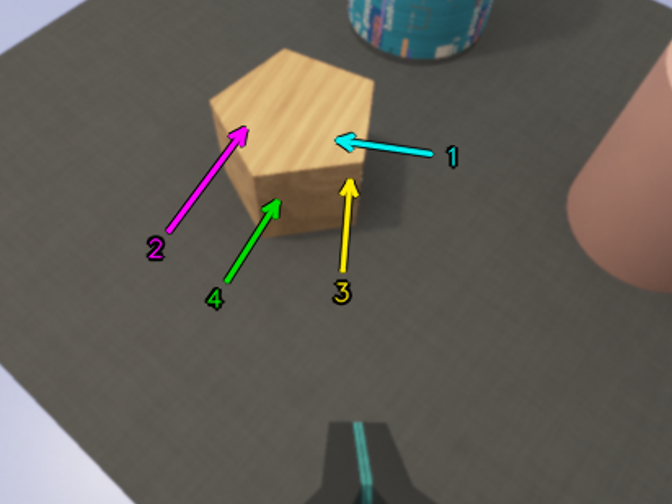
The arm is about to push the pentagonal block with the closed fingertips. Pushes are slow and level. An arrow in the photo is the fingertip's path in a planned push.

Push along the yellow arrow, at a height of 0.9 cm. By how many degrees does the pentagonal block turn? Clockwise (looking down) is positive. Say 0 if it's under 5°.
-26
